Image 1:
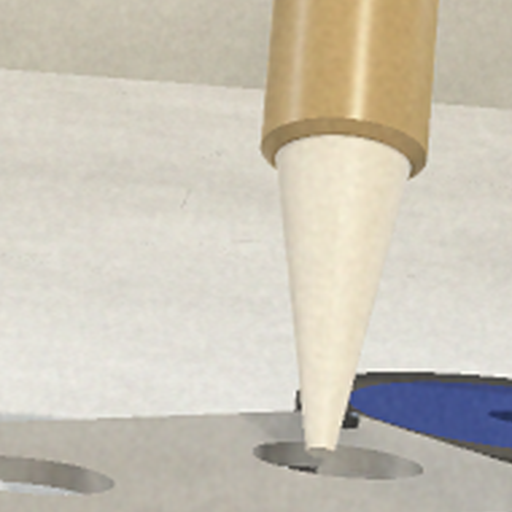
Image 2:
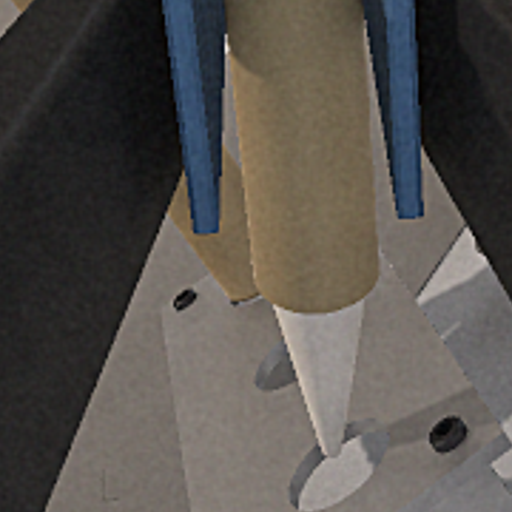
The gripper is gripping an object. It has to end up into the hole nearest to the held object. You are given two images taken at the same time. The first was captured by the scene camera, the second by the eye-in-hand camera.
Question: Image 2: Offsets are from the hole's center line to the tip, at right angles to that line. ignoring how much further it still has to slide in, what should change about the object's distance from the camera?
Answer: make it closer
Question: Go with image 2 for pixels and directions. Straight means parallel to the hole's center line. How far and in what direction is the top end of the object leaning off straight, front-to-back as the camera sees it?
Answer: 24° toward the camera
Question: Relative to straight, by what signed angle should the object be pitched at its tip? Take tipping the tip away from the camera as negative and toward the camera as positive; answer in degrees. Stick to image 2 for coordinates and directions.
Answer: +24°
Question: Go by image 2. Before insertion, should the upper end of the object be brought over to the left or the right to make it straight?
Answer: left
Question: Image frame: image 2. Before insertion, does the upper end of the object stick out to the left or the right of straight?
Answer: right
